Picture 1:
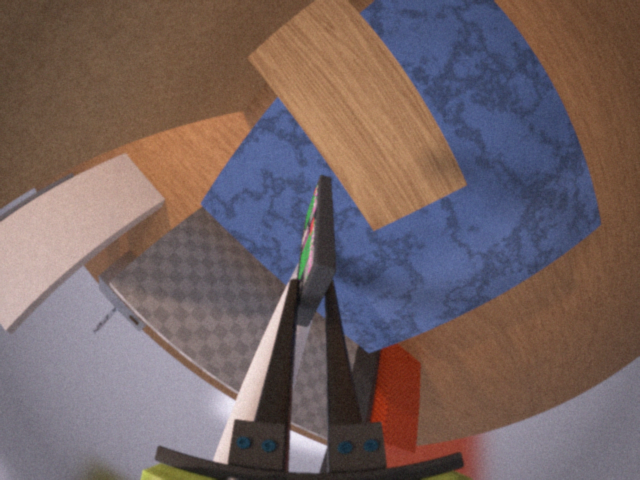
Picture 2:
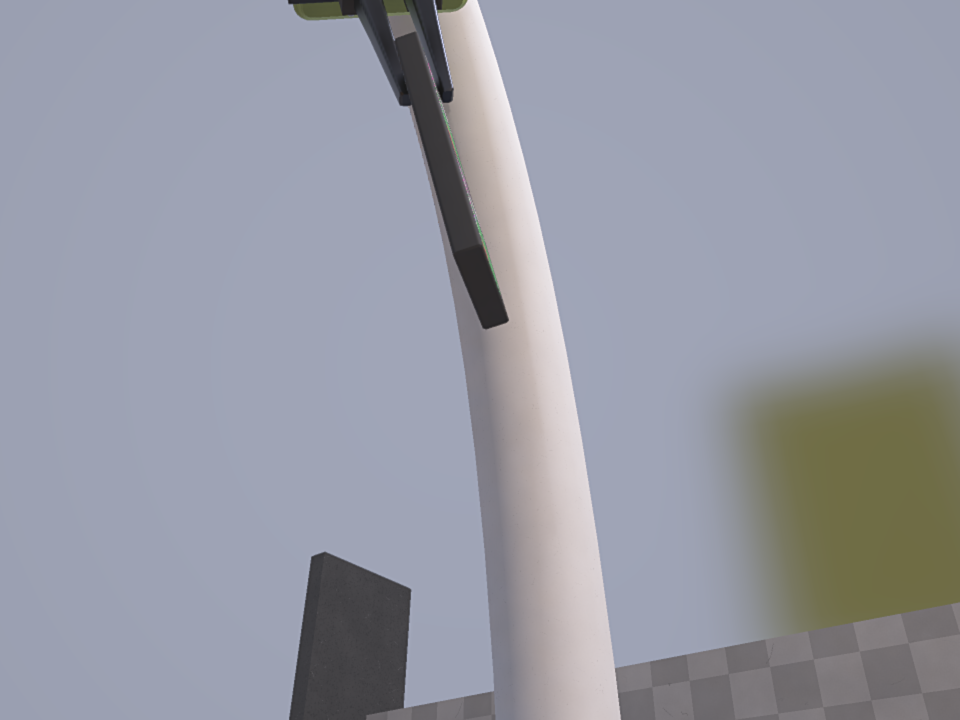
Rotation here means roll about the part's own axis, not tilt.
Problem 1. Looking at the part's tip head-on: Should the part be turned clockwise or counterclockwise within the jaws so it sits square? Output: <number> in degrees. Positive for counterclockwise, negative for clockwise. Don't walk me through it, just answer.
-19

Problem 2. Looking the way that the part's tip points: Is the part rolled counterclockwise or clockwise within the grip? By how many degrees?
19° clockwise
